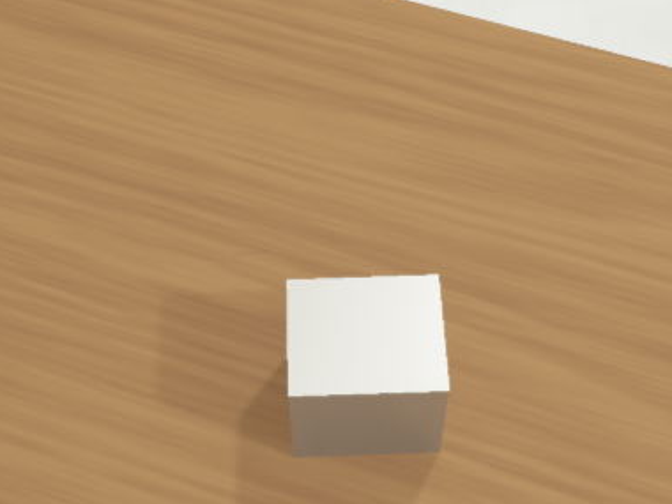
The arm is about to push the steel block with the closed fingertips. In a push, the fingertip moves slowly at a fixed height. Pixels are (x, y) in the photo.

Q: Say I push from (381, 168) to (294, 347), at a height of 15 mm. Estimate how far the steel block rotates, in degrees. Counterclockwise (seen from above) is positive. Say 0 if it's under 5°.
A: 38
